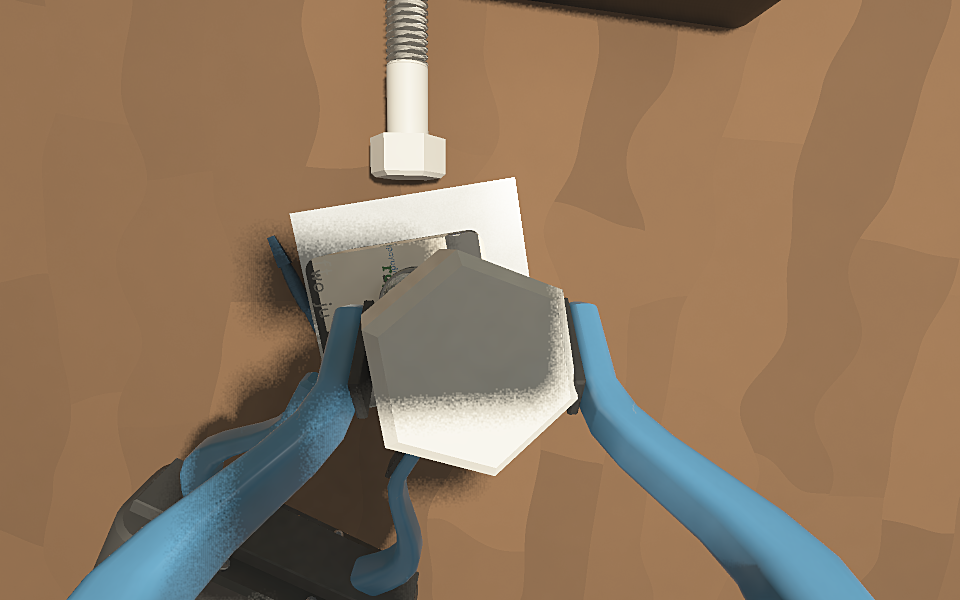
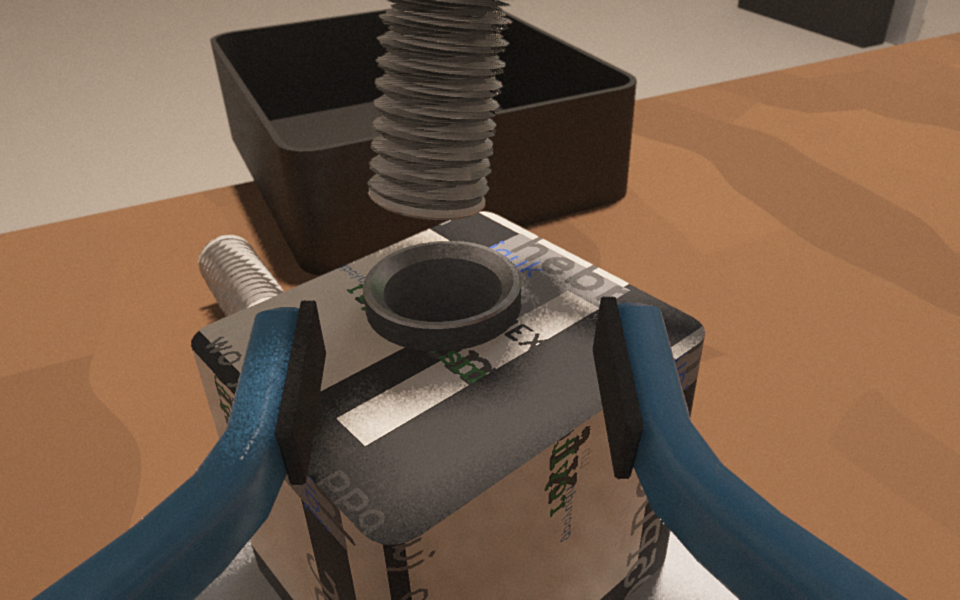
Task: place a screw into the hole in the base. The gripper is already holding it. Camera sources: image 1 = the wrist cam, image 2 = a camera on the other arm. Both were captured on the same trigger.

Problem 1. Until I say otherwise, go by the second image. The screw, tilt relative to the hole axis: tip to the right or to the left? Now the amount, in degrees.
9.6 degrees left
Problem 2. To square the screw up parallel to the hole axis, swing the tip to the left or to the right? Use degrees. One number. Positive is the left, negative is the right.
-9.6
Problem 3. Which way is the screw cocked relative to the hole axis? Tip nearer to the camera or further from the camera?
Nearer
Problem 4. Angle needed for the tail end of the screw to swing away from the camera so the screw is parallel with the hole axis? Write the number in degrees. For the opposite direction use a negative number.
-8.4
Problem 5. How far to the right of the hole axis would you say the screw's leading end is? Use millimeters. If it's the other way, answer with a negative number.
-1.6
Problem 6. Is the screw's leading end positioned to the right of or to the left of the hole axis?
Left
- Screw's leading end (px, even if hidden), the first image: (411, 301)
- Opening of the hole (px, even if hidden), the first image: (415, 304)
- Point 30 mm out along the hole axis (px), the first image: (405, 321)
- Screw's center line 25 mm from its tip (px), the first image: (420, 310)
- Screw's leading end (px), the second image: (426, 200)
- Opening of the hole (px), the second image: (442, 279)
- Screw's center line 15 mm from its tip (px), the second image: (436, 109)
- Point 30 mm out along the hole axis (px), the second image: (431, 112)
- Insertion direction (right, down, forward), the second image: [0.03, 0.82, 0.57]
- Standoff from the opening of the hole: 13.7 mm
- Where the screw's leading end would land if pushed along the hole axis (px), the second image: (432, 270)
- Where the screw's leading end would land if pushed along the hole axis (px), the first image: (415, 295)
